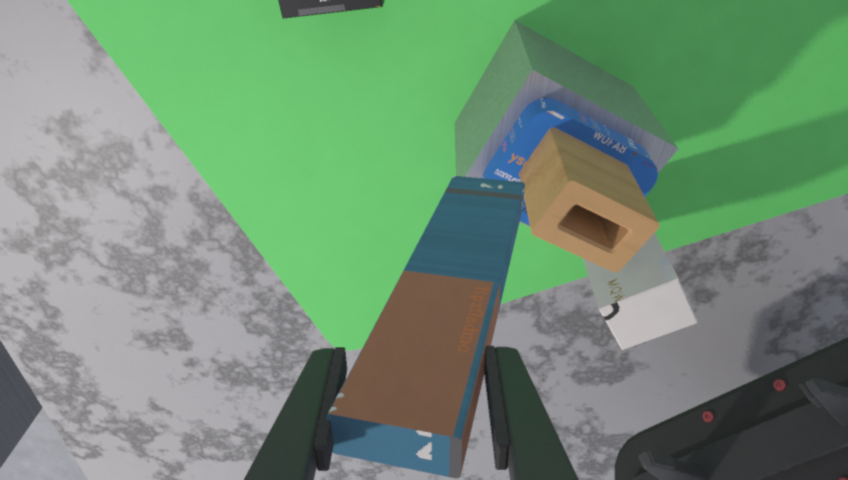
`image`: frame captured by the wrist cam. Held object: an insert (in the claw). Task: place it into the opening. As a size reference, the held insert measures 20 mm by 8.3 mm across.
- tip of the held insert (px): (487, 192)
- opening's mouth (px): (595, 229)
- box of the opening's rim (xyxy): [559, 205, 630, 251]
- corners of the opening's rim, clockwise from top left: (575, 205), (630, 231), (613, 251), (559, 226)
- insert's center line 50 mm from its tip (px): (450, 293)
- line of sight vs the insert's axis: 25°
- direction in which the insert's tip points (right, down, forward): [0.24, -0.47, 0.85]
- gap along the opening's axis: 11.2 mm
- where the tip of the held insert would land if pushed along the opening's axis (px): (485, 173)

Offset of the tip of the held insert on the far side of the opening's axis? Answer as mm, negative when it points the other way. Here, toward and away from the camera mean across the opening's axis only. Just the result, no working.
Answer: -29.0

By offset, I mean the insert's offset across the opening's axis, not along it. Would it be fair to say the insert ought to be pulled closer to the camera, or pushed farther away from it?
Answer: pushed

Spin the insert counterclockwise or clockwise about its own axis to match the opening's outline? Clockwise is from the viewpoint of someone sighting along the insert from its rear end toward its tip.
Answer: clockwise

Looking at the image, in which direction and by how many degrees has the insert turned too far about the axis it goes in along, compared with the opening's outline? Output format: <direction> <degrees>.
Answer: counterclockwise 28

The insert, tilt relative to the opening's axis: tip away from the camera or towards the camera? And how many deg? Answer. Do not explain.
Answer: away, 9°

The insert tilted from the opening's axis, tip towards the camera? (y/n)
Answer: no
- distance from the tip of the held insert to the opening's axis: 39.6 mm
